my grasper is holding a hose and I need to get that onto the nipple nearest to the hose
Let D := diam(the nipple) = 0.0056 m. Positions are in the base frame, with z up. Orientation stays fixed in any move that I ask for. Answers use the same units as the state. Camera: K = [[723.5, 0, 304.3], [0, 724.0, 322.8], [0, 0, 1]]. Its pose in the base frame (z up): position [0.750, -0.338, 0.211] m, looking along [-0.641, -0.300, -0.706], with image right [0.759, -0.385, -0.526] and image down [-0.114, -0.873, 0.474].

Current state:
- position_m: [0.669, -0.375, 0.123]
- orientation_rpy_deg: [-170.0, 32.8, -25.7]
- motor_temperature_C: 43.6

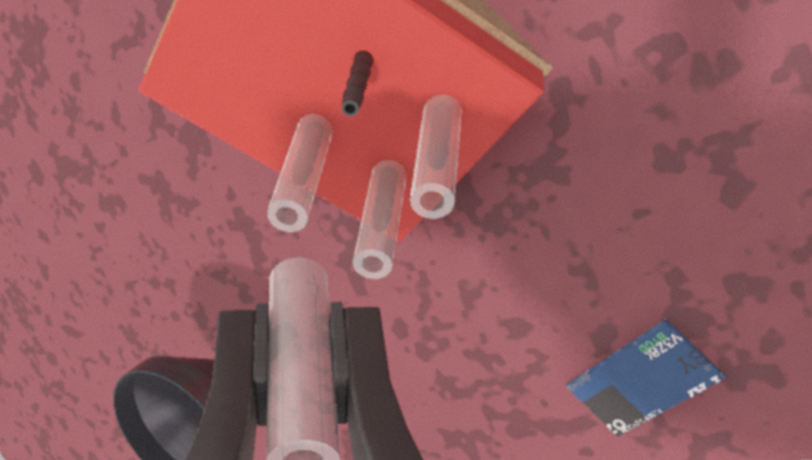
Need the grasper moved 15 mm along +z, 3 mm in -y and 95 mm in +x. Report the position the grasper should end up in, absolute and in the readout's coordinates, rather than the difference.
[0.764, -0.378, 0.138]
